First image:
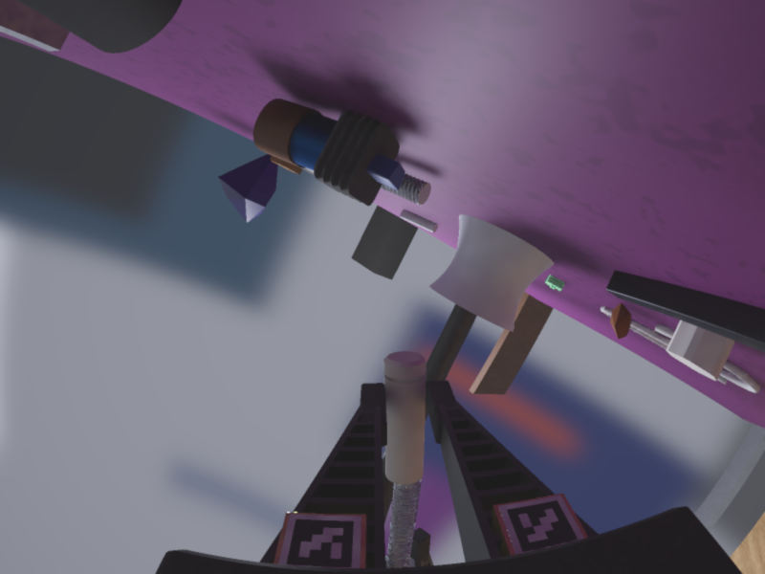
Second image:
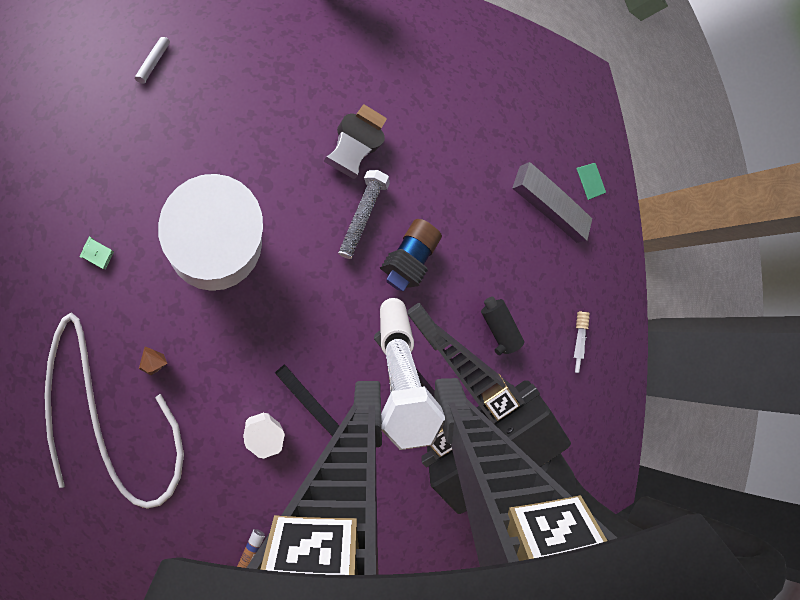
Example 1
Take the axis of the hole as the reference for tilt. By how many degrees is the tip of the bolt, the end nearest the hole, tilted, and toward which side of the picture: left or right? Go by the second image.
2° to the left

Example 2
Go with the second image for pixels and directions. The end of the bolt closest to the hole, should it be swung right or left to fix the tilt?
It should be swung right.

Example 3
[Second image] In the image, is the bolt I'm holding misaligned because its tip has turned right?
No

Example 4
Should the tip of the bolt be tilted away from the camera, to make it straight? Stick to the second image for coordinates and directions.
No

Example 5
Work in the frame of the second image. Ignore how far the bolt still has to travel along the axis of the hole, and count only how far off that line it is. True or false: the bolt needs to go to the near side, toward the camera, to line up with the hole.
True

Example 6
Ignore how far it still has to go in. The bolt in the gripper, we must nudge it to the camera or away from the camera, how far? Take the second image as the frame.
To the camera, 2.4 mm.
